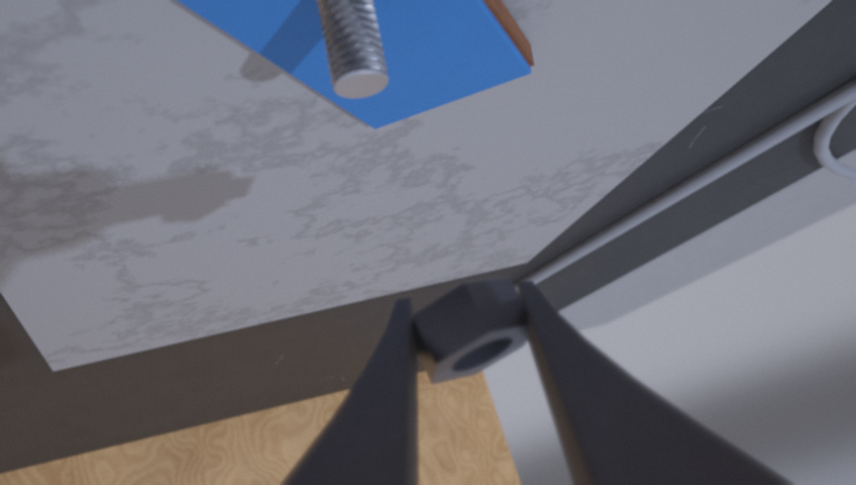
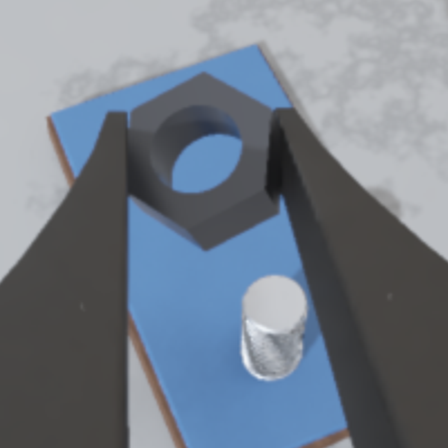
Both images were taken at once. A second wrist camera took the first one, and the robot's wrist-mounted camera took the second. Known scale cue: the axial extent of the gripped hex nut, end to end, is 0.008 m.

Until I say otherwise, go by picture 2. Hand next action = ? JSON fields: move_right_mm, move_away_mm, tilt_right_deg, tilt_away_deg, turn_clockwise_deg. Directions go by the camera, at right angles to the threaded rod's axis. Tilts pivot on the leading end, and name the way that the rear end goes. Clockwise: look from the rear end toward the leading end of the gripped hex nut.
{"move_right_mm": 8.2, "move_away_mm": 3.9, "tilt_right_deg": 13, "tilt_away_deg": 12, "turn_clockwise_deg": 0}
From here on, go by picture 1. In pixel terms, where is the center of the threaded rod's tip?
(361, 86)
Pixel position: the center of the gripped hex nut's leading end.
(458, 306)
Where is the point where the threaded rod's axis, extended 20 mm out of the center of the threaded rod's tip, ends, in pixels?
(382, 195)
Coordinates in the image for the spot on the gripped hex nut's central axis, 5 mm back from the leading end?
(472, 334)
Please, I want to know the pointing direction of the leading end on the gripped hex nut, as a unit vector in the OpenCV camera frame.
[-0.41, -0.82, 0.41]
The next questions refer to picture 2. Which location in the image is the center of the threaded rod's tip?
(275, 302)
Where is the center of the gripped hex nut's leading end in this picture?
(214, 175)
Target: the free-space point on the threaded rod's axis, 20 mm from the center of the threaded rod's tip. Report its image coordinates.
(280, 237)
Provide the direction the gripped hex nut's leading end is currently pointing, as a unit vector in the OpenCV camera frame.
[0.29, 0.46, 0.84]
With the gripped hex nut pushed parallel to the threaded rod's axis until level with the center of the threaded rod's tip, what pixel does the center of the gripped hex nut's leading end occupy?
(219, 324)
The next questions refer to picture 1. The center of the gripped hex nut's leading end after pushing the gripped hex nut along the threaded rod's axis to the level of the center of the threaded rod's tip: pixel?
(408, 67)
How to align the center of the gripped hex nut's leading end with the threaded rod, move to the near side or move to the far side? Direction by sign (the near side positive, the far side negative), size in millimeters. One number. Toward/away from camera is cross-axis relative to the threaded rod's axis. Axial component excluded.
-3.3
